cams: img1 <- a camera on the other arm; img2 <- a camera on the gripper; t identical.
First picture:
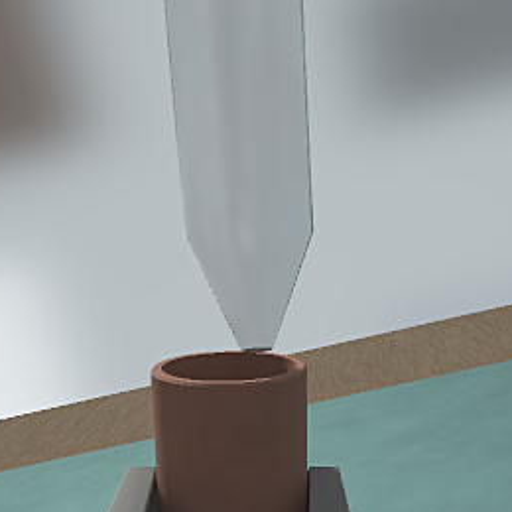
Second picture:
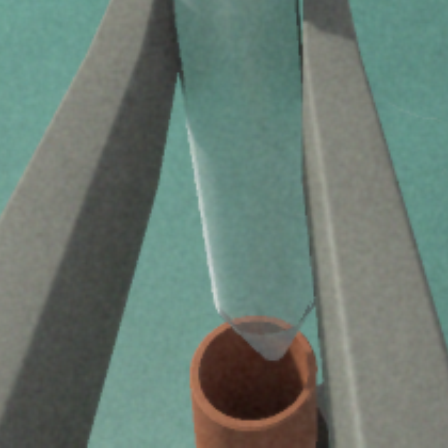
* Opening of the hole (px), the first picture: (229, 365)
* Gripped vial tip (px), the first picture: (257, 350)
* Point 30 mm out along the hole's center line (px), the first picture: (221, 129)
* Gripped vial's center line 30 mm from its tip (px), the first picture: (241, 112)
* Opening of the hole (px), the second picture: (253, 368)
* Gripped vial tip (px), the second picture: (273, 349)
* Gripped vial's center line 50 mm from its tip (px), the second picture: (247, 122)
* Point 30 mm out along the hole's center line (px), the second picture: (248, 243)
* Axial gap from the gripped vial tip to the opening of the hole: 2.1 mm
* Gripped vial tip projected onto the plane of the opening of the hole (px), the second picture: (273, 357)
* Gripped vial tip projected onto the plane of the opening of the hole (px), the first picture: (257, 365)
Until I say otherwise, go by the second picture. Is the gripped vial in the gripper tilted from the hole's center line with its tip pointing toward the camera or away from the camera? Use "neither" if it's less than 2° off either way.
neither
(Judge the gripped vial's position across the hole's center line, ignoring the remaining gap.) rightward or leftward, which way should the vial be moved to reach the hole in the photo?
leftward
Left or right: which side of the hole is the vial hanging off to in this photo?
right
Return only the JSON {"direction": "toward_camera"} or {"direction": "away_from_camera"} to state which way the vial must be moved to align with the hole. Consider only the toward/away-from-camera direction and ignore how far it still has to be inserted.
{"direction": "toward_camera"}
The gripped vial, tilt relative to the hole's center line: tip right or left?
Right
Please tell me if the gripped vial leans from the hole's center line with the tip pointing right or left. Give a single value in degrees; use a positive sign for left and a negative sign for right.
-3
